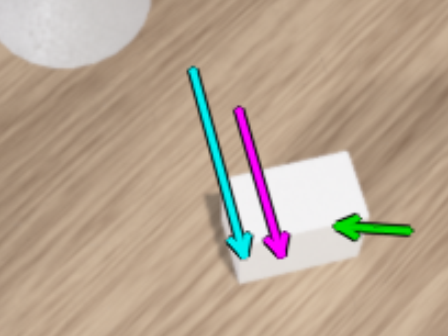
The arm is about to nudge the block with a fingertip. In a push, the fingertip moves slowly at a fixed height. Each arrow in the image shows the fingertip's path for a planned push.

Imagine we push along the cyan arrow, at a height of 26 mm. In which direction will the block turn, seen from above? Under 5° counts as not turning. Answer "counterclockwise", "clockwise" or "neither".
counterclockwise
